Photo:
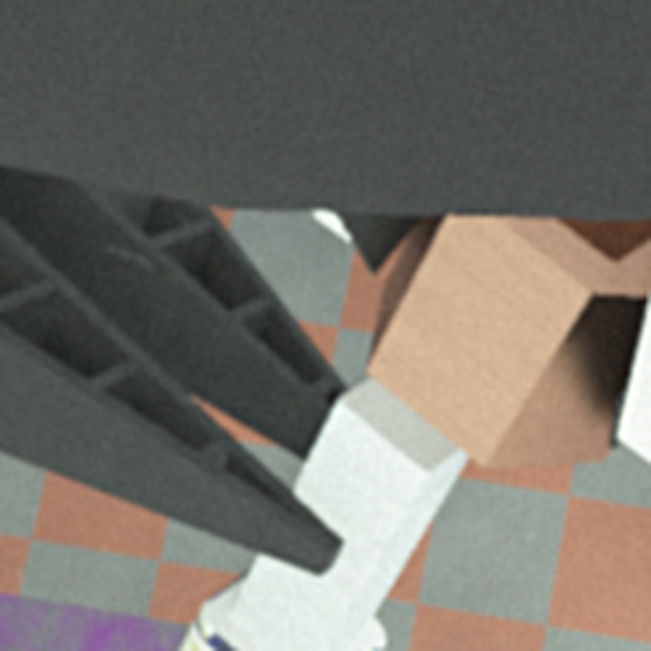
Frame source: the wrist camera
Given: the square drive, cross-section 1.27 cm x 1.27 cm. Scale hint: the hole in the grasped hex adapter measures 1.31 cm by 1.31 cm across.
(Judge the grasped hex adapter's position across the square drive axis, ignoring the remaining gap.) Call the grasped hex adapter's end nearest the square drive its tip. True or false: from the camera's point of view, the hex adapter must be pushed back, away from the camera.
True
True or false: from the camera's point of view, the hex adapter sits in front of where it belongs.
True
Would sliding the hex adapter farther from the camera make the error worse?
No
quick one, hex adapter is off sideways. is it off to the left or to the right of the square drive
to the right
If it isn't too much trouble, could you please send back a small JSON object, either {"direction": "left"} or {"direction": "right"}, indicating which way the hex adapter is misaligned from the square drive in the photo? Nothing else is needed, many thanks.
{"direction": "right"}
